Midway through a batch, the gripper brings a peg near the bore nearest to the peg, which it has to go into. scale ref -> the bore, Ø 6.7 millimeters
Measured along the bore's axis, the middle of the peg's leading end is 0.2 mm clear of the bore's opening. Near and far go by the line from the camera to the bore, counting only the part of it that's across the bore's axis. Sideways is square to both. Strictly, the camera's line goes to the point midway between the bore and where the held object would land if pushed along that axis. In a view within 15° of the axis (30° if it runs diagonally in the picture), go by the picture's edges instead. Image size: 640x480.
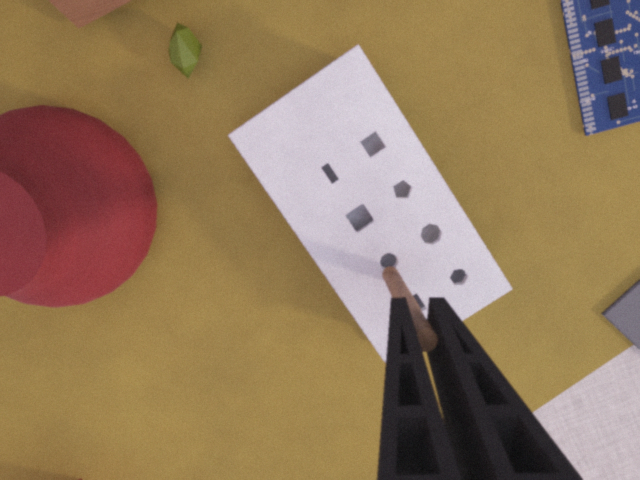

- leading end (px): (390, 274)
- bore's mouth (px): (388, 261)
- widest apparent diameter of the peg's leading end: 17 px
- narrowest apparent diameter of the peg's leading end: 16 px
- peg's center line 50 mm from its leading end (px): (412, 315)
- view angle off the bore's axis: 15°
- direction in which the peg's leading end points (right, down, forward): [-0.01, -0.18, 0.98]
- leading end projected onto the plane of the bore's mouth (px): (390, 274)
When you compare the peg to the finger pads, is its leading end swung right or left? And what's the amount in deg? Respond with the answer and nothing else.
0°
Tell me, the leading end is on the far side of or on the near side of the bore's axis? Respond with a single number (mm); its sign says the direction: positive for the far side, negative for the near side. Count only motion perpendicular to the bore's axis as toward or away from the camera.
+4.6
